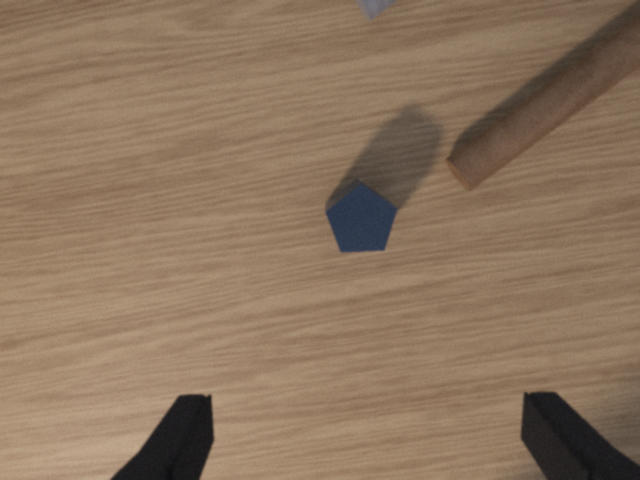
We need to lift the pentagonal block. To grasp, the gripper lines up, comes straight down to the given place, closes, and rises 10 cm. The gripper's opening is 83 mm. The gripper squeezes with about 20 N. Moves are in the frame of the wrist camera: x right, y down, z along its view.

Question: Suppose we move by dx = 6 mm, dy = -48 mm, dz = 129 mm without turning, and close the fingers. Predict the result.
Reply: It's held firmly, and lifts cleanly.

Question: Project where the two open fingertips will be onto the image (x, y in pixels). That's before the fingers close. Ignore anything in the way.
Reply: [276, 240] and [435, 238]

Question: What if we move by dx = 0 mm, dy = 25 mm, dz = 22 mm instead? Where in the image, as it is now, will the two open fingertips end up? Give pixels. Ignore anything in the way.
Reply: [228, 470] and [493, 469]
